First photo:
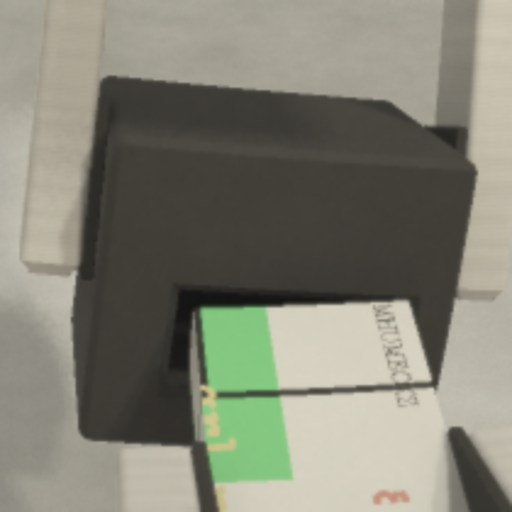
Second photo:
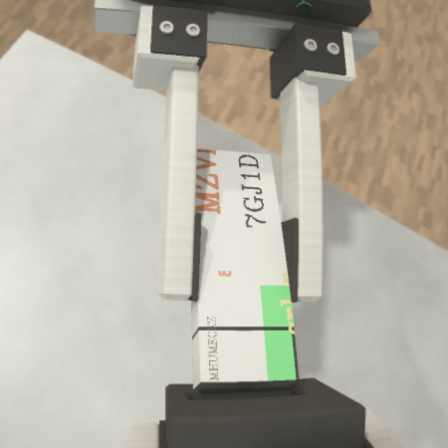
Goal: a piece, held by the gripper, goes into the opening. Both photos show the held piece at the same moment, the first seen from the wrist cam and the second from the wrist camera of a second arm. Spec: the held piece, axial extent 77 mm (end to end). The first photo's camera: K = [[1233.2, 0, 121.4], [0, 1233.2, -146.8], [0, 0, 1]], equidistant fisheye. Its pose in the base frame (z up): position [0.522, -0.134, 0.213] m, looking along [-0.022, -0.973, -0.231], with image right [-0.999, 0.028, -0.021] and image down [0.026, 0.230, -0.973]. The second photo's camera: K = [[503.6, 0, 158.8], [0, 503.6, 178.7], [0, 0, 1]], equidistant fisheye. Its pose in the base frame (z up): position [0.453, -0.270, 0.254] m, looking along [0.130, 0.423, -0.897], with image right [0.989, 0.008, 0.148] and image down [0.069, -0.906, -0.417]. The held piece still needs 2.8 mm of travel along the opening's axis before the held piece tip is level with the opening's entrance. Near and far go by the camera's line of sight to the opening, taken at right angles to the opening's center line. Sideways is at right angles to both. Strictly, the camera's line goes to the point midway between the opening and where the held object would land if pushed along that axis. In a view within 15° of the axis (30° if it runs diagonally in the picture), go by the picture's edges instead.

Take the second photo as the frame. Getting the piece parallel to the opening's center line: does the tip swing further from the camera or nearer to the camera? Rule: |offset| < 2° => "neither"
Further

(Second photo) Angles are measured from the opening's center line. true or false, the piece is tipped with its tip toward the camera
true

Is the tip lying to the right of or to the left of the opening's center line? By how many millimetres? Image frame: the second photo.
Right, 0.5 mm

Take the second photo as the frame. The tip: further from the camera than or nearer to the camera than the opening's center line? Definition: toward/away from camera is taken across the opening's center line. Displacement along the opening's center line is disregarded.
Nearer

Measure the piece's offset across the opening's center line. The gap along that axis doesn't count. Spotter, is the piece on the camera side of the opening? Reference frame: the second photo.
Yes

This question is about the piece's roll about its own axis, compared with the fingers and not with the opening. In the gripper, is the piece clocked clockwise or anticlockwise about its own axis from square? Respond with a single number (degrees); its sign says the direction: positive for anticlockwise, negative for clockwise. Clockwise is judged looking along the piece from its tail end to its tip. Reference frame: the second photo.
0

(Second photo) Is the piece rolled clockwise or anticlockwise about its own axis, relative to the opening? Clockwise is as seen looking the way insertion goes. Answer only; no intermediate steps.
Anticlockwise
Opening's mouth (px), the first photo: (290, 348)
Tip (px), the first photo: (298, 335)
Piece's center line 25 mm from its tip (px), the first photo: (325, 481)
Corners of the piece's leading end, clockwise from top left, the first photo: (193, 308), (408, 300), (396, 357), (189, 366)
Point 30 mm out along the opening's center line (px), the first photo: (341, 451)
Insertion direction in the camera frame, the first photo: [-0.06, -0.01, 1.00]
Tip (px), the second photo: (245, 385)
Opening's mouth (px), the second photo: (244, 392)
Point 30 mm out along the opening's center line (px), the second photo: (244, 289)
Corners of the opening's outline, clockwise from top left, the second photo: (187, 388), (291, 384), (304, 393), (190, 399)
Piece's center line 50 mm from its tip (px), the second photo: (234, 229)
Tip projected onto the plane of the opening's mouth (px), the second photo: (245, 394)
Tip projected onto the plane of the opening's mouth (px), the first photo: (294, 327)

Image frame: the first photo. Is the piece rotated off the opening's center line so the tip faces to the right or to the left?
Right

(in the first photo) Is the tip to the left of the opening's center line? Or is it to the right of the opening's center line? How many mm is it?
Right, 1.8 mm

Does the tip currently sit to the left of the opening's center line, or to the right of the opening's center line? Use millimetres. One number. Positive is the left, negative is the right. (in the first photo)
-1.8
